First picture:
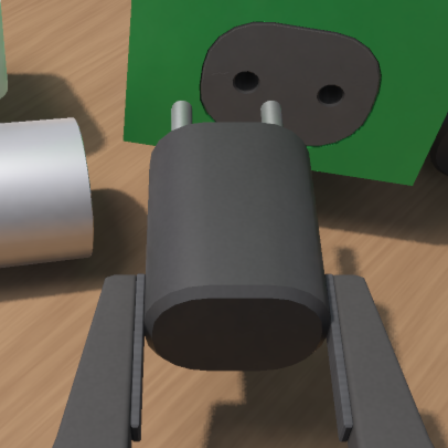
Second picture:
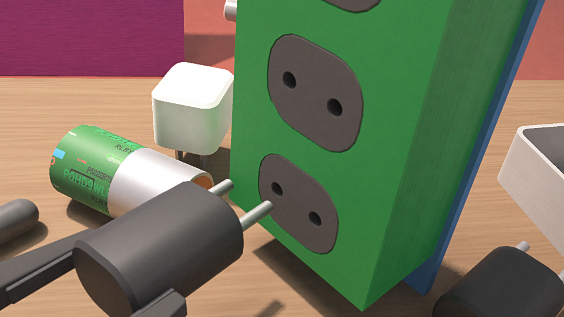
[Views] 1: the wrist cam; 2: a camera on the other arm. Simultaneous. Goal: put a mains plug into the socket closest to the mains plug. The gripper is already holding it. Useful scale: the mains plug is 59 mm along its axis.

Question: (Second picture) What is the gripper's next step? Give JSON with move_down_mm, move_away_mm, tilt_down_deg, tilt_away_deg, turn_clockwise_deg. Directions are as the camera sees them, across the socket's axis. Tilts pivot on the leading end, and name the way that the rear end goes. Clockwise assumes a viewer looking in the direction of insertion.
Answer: {"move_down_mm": 10.5, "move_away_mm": -8.1, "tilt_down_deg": -5, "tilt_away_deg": 4, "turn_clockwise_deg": 6}
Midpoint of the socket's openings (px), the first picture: (288, 89)
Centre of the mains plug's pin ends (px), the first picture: (226, 107)
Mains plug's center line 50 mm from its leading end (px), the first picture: (234, 293)
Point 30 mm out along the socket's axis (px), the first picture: (284, 185)
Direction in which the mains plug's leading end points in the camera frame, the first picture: [0.00, -0.81, 0.58]
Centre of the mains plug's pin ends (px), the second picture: (249, 194)
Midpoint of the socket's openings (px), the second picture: (295, 204)
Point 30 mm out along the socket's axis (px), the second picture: (226, 243)
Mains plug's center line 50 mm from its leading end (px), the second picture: (129, 271)
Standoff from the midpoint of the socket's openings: 9.5 mm
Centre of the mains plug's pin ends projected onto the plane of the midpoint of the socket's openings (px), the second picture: (269, 184)
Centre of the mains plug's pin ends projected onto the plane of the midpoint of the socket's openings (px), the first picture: (229, 79)
